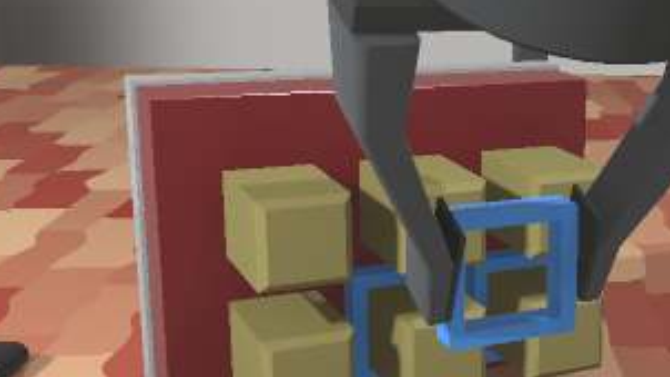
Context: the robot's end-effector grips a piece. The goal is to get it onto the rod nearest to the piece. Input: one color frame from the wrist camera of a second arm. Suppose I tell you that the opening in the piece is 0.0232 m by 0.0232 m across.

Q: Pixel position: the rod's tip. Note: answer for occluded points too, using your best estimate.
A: (447, 229)
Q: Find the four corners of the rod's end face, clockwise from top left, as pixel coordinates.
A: (411, 196), (481, 190), (481, 259), (412, 268)
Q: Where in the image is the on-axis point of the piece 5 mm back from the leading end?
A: (509, 272)
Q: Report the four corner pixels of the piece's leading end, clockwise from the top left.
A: (435, 207), (563, 194), (561, 320), (436, 340)
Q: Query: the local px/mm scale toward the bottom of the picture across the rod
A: 3.8
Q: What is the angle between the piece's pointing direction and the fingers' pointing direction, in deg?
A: 67.1°
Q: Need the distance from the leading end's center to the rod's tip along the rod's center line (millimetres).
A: 33 mm
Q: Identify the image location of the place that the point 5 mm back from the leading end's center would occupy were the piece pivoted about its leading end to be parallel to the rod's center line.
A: (509, 272)
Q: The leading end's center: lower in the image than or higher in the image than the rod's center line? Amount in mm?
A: 0 mm
